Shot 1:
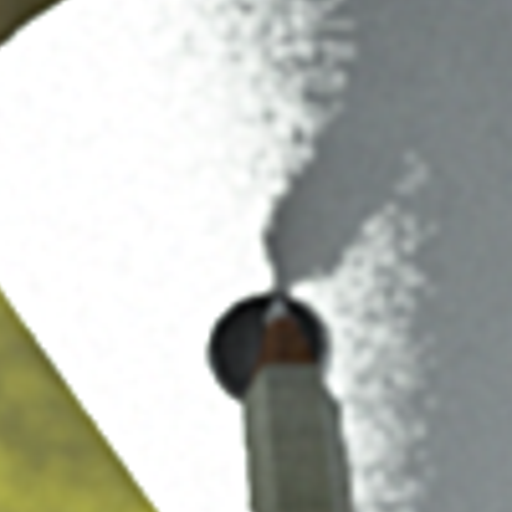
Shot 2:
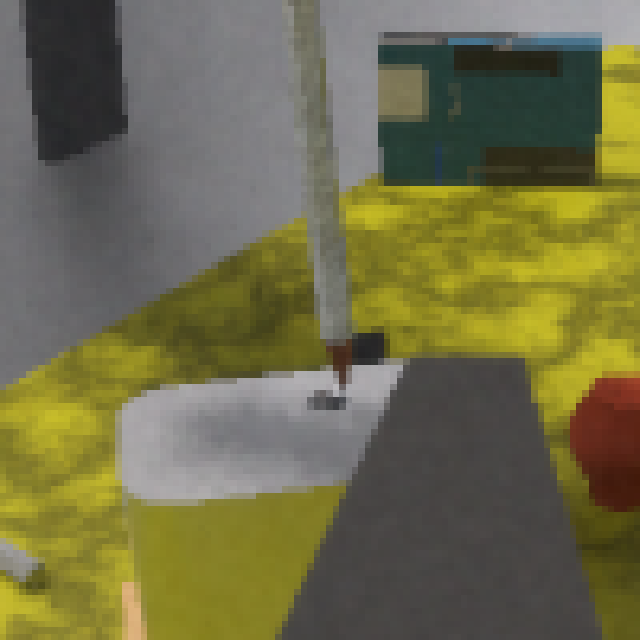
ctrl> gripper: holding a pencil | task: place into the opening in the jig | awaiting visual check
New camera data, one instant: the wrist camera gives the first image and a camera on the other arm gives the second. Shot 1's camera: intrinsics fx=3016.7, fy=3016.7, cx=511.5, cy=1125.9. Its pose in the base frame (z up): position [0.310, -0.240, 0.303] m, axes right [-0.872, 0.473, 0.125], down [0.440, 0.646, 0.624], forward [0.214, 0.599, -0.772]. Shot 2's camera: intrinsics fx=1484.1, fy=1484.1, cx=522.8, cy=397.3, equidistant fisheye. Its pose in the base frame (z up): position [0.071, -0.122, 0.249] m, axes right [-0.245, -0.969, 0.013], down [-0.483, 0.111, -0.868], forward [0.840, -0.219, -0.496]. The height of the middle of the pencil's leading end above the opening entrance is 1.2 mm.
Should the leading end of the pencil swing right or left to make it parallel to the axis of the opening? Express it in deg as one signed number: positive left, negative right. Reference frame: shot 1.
1
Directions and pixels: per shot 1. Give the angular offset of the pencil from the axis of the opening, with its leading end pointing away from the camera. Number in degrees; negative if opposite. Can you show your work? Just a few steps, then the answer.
If it were straight, the pencil would be seen about 24° from end-on
It's seen about 28° from end-on
Its back end leans 28 - 24 = 4° away from the camera, so its leading end points towards the camera
So: -4
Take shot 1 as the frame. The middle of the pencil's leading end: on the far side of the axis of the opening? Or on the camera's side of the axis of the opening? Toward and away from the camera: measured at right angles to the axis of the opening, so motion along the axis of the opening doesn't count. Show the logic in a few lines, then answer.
Shot 1: leading end at [278, 302], opening at [268, 352]
Shot 2: leading end at [345, 399], opening at [328, 399]
Let g be the gap along the axis, d the offset away from shot 1's camera, and s the offset to the right in shot 1
s ≈ 1.3 mm
In shot 1 it looks -3.4 mm out along the axis: 0.42 g + 0.91 d - 0.01 s = -3.4
In shot 2 it looks -0.2 mm out along the axis: 0.87 g + 0.15 d - 0.47 s = -0.2
Solving: g = 1.2 mm, d = -4.3 mm
So: camera's side
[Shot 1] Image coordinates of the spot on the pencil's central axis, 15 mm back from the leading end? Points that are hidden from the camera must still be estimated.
[290, 406]
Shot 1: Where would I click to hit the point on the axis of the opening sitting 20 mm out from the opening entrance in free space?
[286, 474]
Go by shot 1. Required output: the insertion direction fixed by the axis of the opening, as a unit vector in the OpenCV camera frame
[-0.13, -0.62, 0.77]
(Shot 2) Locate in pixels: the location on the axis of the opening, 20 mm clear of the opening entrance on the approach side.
[323, 316]
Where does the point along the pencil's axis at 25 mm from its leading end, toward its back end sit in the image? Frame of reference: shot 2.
[332, 292]
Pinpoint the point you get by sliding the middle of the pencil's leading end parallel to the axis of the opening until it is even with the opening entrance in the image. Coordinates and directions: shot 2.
[346, 404]
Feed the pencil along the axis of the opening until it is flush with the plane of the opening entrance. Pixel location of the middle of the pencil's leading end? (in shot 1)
[277, 295]
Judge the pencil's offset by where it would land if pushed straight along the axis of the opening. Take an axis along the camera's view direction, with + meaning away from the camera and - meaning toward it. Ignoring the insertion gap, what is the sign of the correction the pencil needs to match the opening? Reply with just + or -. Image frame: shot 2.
+
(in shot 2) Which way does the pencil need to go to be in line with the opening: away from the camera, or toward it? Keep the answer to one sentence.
It needs to go away from the camera.
